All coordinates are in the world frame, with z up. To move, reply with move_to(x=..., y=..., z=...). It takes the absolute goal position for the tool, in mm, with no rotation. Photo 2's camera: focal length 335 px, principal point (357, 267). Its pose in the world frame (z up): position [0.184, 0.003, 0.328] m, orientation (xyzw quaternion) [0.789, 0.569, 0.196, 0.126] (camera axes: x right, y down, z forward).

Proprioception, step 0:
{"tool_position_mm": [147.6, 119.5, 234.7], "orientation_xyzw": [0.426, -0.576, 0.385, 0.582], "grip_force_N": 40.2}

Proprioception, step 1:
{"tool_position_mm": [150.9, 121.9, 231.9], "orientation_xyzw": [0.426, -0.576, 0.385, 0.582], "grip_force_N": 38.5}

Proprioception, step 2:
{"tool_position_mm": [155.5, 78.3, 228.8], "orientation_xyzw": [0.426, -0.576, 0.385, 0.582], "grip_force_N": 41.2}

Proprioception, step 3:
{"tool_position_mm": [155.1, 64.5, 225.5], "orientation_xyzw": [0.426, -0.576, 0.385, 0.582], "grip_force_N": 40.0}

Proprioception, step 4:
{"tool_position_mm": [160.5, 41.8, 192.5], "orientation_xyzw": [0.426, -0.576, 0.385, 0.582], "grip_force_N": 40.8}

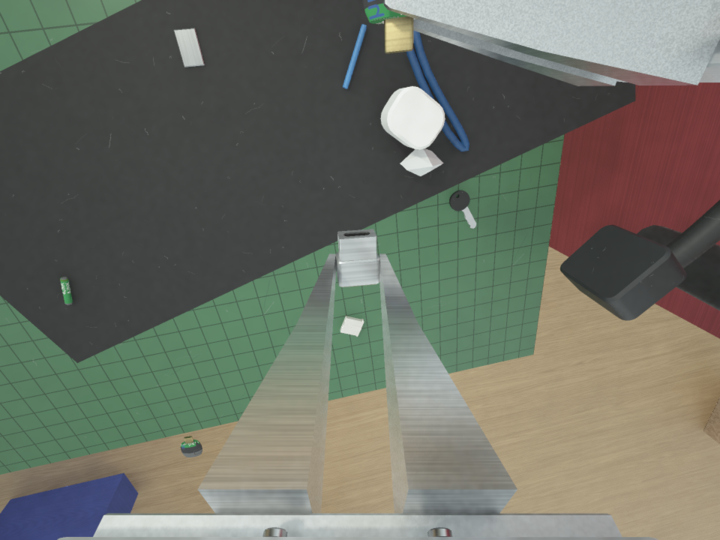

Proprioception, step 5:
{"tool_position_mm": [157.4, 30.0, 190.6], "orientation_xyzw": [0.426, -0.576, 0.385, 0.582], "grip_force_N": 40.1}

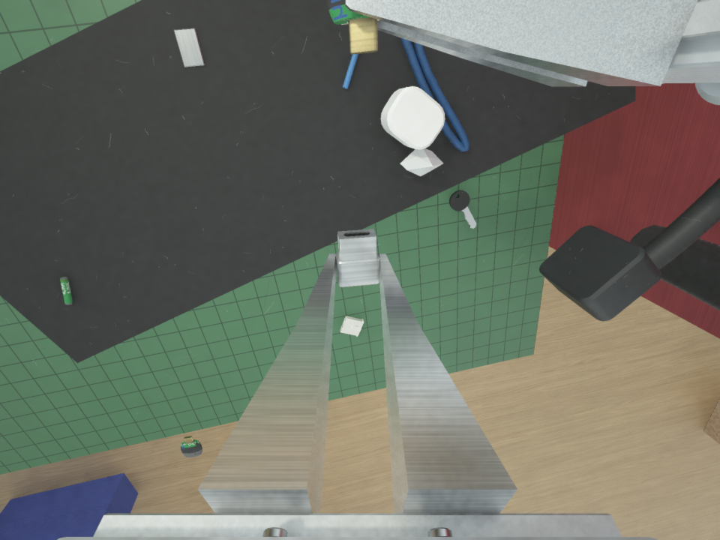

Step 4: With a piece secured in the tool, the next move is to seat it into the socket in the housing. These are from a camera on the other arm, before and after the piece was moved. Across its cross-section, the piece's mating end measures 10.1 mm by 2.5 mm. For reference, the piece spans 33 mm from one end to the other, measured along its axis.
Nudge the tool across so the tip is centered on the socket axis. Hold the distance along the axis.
move_to(x=156.4, y=26.2, z=190.0)

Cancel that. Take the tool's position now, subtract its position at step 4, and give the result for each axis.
[-3.1, -11.8, -1.9]
